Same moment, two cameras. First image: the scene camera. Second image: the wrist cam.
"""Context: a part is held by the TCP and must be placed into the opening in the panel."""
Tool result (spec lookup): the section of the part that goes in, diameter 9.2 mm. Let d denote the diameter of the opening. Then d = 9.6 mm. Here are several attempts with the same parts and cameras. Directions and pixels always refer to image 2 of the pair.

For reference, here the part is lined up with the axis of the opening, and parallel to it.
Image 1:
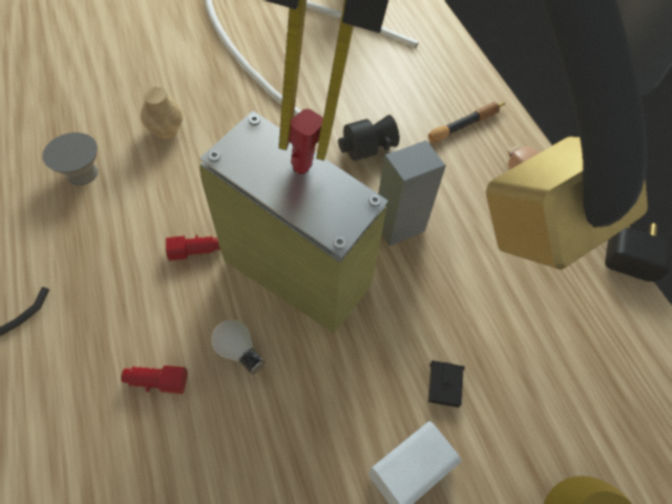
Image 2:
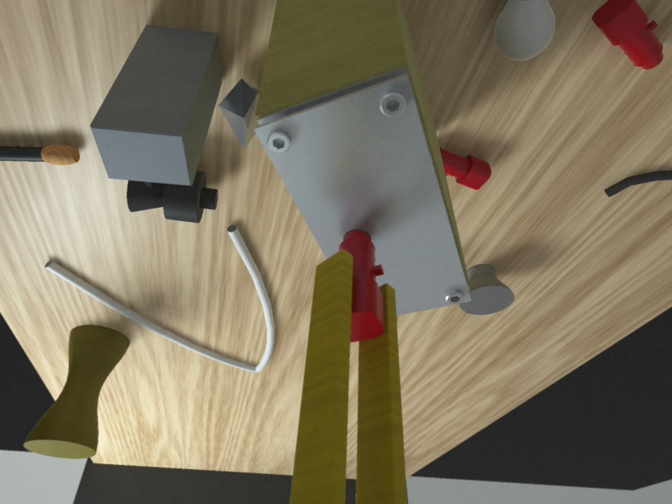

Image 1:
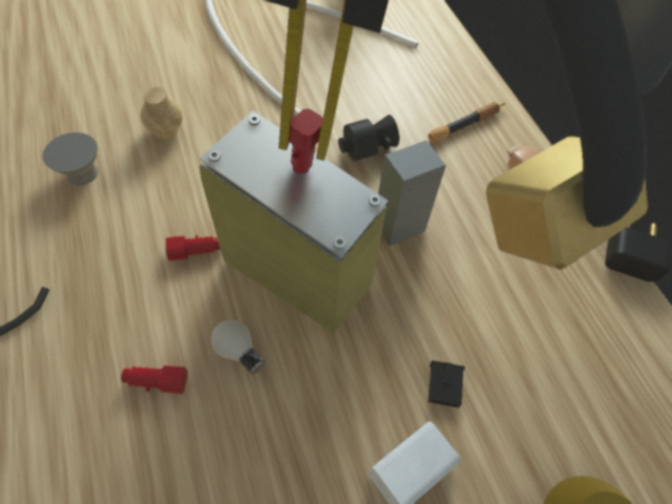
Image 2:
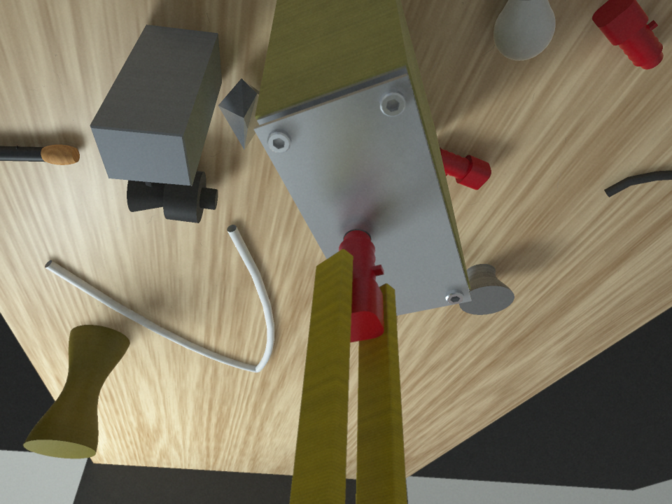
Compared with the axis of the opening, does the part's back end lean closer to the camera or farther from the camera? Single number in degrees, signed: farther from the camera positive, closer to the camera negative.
0

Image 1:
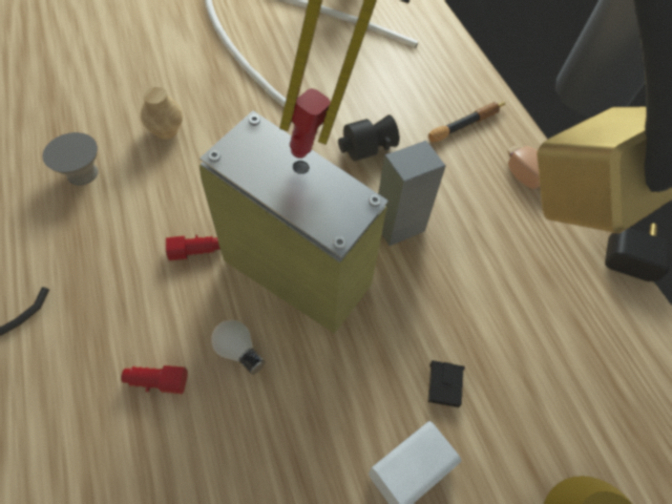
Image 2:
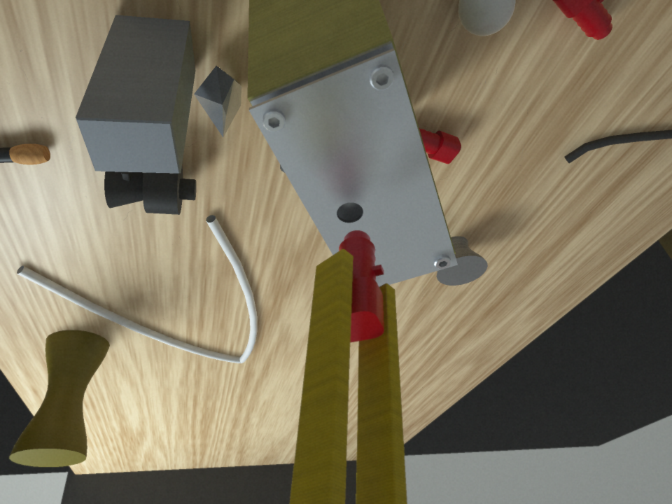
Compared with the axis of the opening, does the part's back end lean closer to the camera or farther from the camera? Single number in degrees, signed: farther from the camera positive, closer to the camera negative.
-2

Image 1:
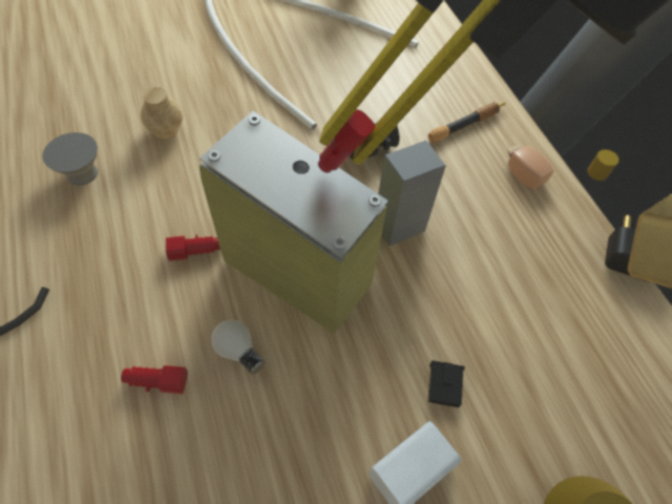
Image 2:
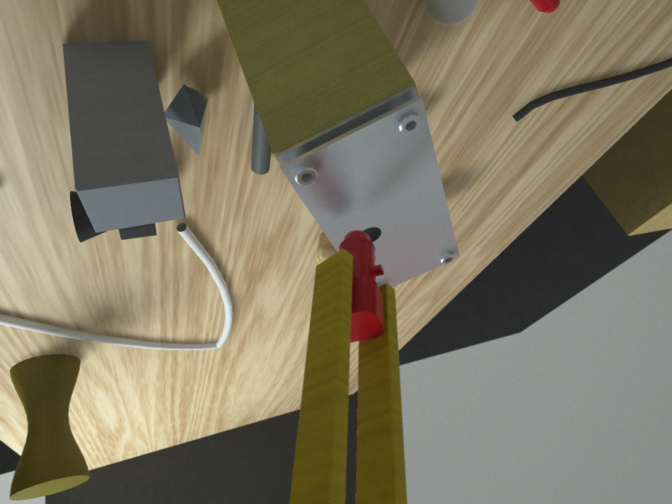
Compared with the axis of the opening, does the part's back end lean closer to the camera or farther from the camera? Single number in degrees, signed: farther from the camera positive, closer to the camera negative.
-15

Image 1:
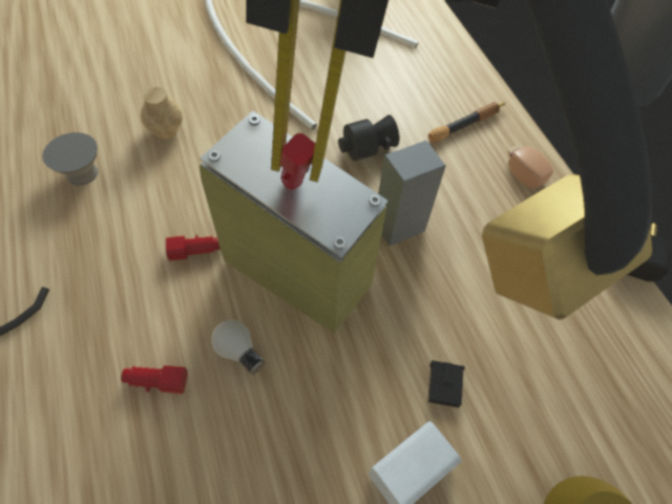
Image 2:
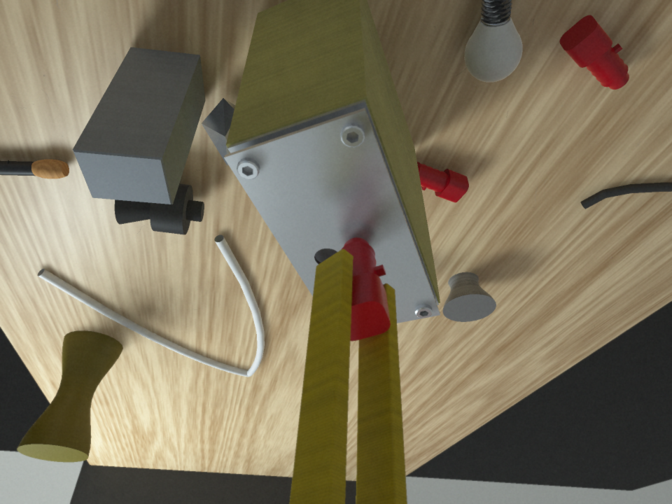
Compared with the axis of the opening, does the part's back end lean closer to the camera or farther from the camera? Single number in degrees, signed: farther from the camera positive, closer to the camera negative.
-10

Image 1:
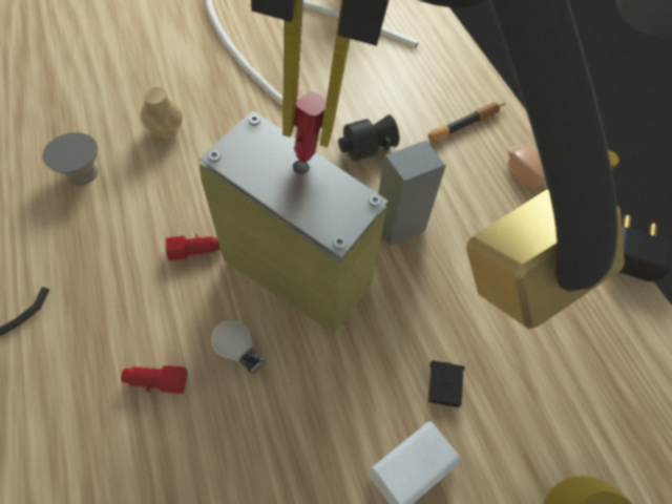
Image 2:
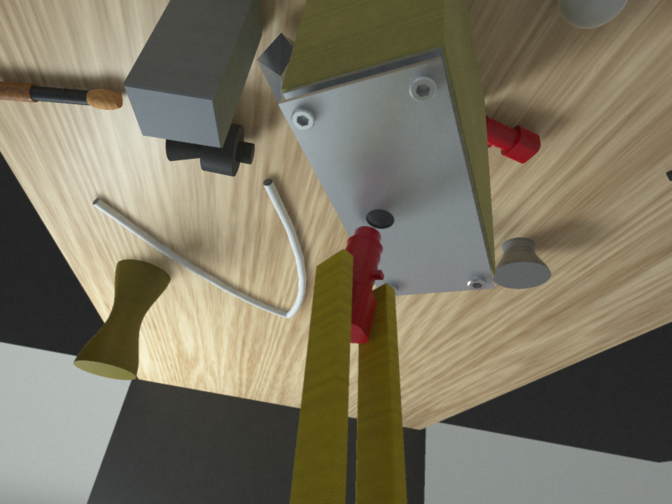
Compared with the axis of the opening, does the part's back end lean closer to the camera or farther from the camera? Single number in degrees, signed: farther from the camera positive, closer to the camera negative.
+4
